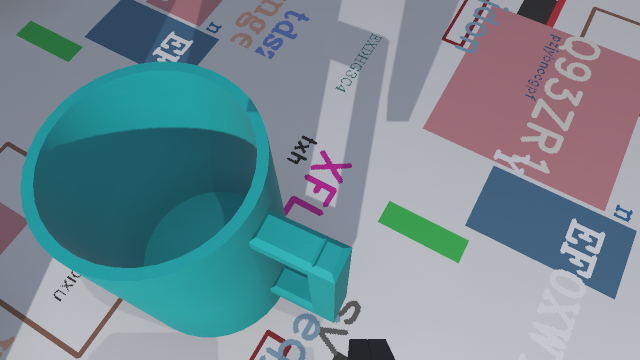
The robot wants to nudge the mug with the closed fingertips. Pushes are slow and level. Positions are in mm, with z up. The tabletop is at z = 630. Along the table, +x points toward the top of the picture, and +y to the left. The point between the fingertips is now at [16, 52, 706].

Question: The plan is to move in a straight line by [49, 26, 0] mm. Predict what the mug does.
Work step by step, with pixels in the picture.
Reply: The push goes from [367, 350] to [281, 190].
In the picture, it goes mostly up.
The center of mass is at [207, 232]. Projected to the push's height, it's at [184, 197].
The push's line passes right of the center of mass.
Pushing up, right of the center of mass, turns it counterclockwise.
Answer: It slides, and turns counterclockwise by about 25° (seen from above).

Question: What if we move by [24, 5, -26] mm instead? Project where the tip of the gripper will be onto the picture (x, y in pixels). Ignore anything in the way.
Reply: [345, 289]

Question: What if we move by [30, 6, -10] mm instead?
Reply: [342, 258]

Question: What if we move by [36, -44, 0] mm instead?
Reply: [503, 229]
